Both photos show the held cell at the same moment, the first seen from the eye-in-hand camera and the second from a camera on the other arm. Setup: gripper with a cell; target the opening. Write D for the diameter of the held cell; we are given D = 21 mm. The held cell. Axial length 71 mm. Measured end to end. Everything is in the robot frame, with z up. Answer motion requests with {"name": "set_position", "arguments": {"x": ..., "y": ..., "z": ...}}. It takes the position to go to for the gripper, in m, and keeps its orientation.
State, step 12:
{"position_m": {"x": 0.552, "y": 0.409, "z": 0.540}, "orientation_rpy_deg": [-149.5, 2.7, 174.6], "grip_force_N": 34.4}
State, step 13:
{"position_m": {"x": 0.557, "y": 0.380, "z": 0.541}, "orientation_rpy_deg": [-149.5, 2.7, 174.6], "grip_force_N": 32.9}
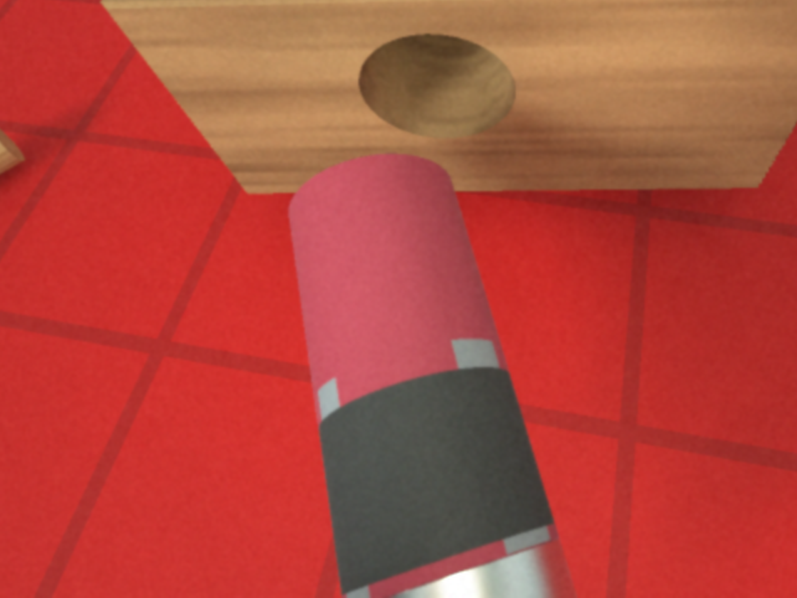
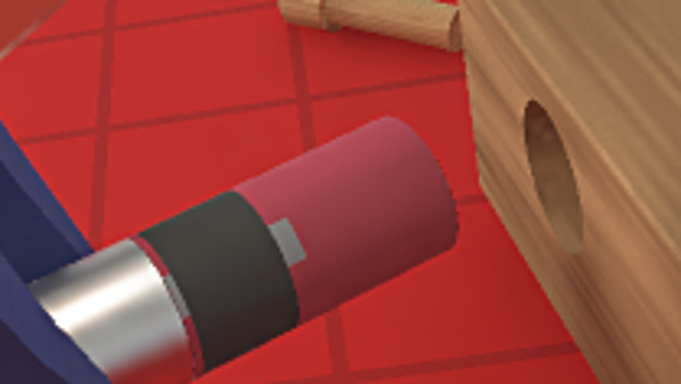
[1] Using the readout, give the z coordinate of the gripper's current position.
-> 0.541 m
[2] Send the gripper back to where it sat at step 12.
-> {"name": "set_position", "arguments": {"x": 0.552, "y": 0.409, "z": 0.540}}
